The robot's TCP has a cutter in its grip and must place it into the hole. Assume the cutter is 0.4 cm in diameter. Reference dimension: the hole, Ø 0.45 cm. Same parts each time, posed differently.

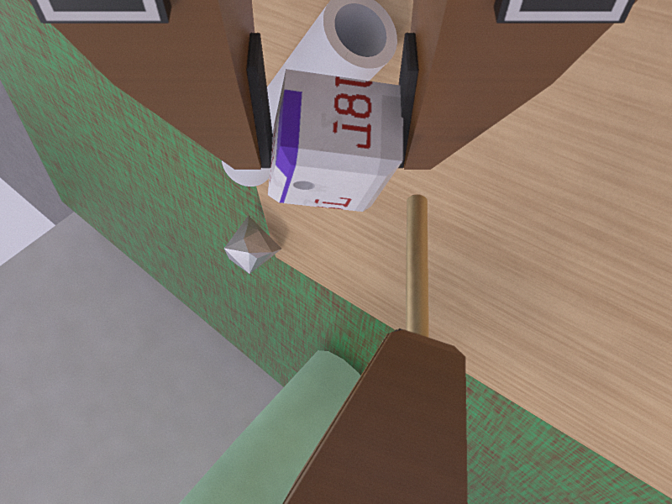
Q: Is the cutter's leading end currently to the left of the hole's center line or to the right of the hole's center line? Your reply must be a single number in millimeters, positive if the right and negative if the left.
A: +22
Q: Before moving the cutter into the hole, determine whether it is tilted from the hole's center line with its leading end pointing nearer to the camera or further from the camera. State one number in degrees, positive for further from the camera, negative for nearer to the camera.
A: +11

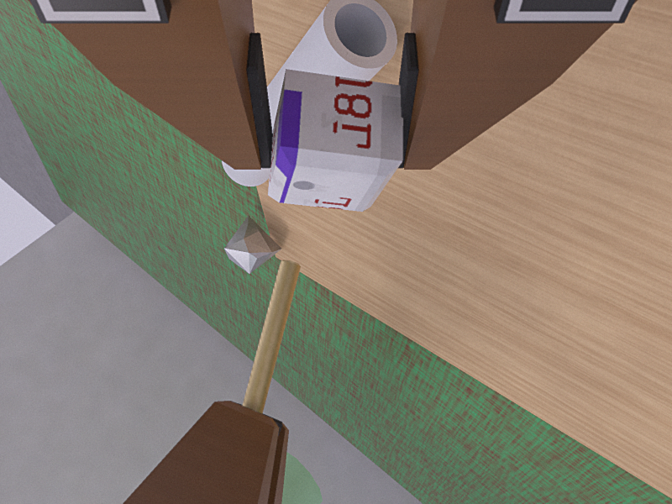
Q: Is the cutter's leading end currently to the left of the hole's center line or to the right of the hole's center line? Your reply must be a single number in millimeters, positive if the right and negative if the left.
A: -2
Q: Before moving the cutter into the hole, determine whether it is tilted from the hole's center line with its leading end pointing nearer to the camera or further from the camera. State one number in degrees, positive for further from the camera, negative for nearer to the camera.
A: -6

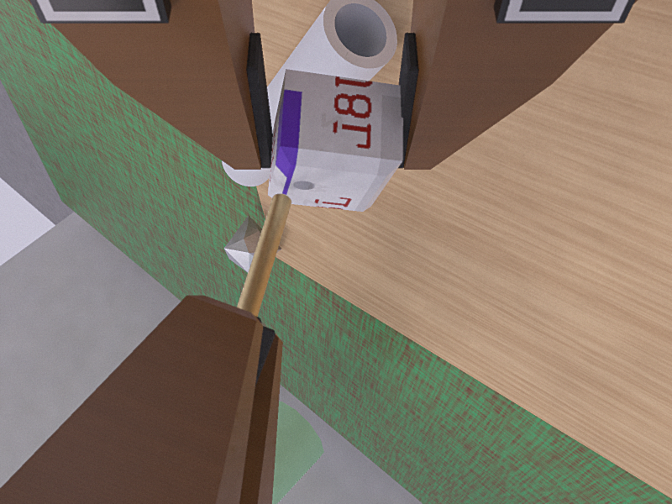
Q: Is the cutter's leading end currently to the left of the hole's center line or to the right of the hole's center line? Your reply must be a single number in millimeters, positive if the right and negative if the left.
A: -4
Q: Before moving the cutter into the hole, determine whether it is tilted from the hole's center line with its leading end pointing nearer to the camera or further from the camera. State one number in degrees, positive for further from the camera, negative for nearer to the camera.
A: +18

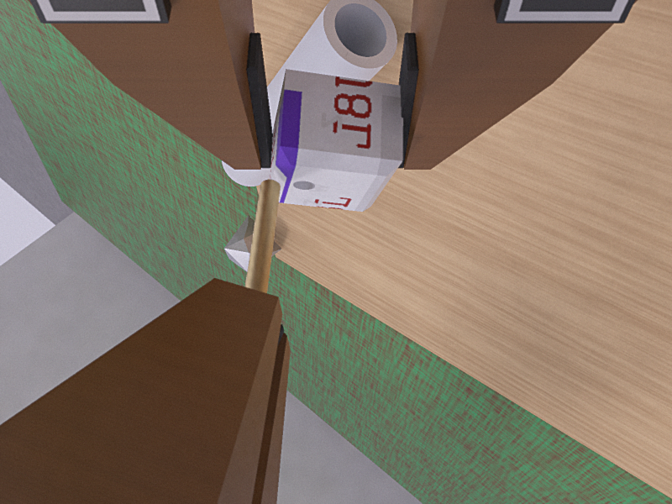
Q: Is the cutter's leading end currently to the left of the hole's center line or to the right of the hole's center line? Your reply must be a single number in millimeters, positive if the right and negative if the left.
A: -7
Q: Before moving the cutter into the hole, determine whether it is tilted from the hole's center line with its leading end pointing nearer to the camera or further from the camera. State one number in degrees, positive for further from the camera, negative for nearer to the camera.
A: +17

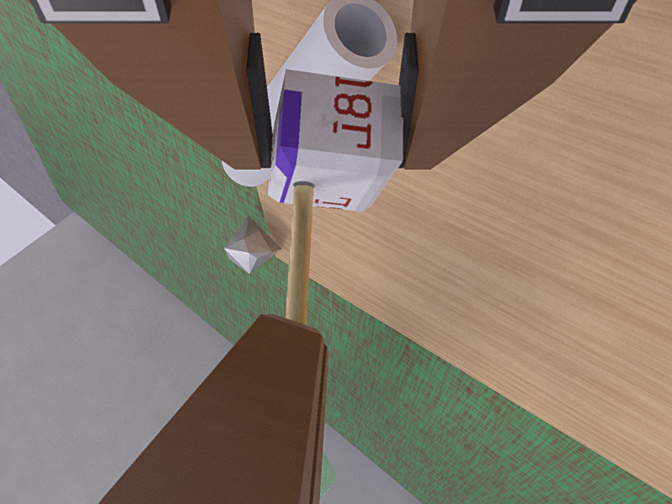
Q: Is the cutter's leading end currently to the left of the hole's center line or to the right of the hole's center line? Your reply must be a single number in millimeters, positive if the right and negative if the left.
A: 0
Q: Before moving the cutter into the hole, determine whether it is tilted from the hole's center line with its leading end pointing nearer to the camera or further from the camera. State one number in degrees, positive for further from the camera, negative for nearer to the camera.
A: 0

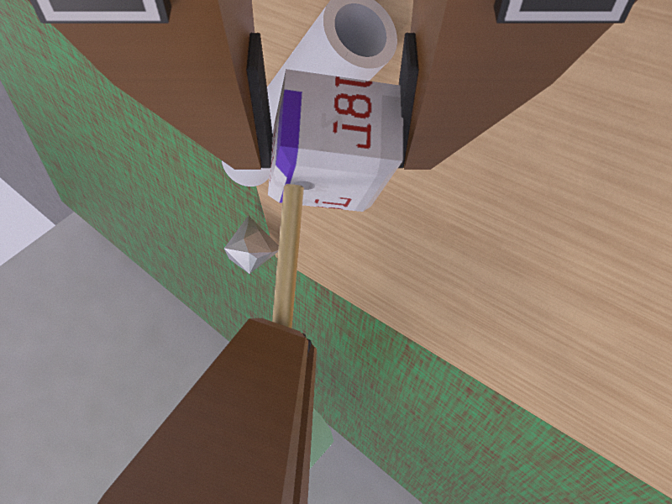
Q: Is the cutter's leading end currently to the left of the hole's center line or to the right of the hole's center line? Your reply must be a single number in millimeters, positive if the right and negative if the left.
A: -2
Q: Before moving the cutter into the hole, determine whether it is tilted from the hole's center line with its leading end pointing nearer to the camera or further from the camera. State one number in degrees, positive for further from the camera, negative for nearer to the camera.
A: -20

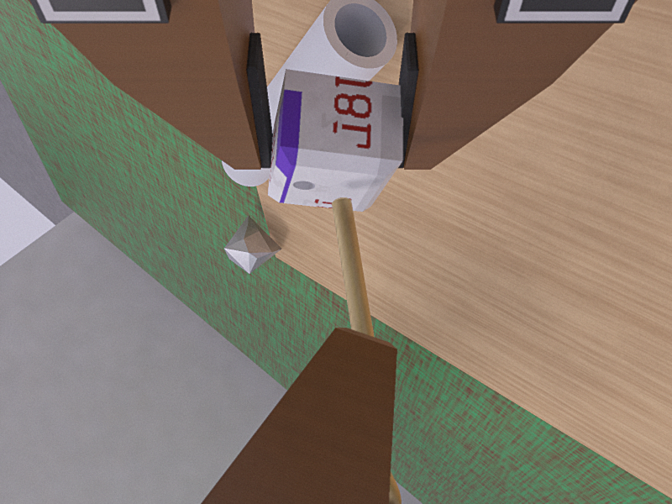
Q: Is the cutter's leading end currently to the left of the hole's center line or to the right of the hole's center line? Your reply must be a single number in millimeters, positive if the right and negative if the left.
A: +8
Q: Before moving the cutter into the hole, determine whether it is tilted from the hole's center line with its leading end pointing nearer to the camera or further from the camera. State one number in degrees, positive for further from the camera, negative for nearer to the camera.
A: 0
